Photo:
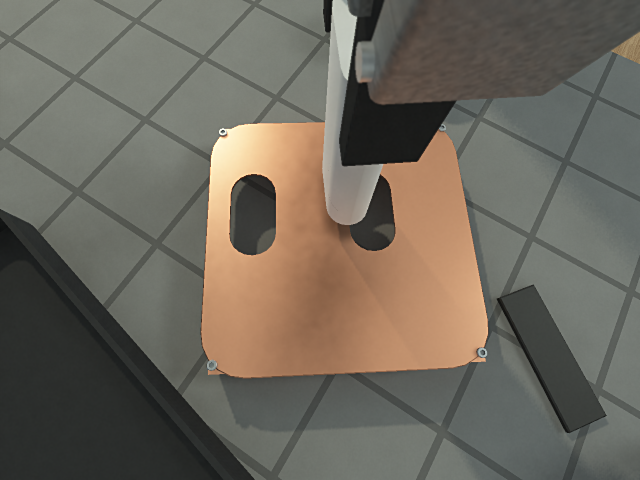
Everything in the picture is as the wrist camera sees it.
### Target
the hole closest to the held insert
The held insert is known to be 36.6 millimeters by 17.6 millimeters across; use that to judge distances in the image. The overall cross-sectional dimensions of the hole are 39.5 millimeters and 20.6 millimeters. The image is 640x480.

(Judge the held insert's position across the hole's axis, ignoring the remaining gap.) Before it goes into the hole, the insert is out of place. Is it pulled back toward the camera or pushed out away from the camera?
Pushed out
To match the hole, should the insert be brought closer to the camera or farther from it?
Closer
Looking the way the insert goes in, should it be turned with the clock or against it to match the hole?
With it
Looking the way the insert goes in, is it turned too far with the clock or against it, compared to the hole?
Against it
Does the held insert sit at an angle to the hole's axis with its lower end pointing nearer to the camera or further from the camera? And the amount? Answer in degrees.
nearer, 2°
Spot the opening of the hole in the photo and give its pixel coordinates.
(370, 209)
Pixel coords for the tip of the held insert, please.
(344, 186)
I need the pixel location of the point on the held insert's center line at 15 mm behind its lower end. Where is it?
(347, 168)
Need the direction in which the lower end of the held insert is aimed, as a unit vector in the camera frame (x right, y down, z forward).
[-0.02, 0.36, 0.93]
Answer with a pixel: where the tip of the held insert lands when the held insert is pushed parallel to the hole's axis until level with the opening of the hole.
(342, 195)
